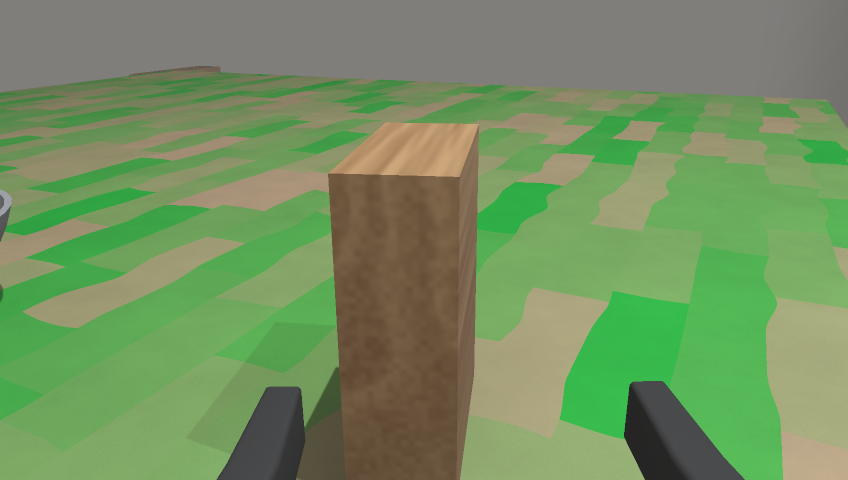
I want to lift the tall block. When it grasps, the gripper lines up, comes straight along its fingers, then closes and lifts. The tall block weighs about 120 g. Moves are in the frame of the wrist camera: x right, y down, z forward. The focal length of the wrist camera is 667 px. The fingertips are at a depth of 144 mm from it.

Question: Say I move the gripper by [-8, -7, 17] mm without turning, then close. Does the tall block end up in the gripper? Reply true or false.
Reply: false

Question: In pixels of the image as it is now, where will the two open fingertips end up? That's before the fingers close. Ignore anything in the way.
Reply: [280, 367] and [570, 363]

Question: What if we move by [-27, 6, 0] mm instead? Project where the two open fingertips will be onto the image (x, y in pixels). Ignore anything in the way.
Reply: [178, 443] and [501, 438]

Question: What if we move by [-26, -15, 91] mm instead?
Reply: [276, 306] and [474, 303]

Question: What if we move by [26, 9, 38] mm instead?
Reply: [424, 413] and [679, 409]

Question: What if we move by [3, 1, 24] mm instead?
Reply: [330, 393] and [607, 389]
